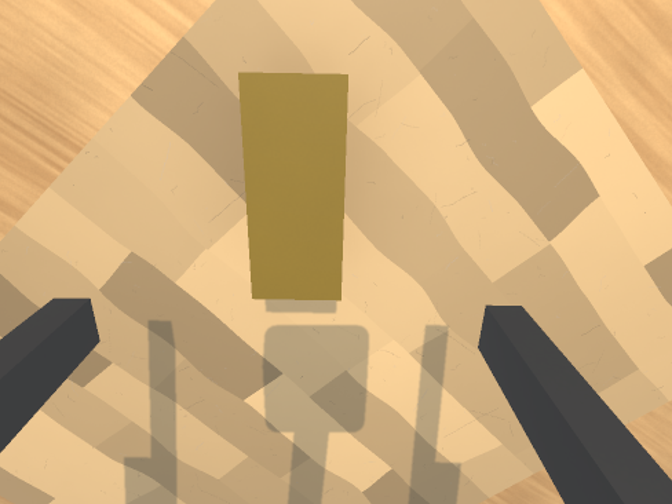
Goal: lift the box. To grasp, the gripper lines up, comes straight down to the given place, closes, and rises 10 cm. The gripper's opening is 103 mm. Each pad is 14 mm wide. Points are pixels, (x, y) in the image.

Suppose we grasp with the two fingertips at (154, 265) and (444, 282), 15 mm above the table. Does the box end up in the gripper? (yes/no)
yes
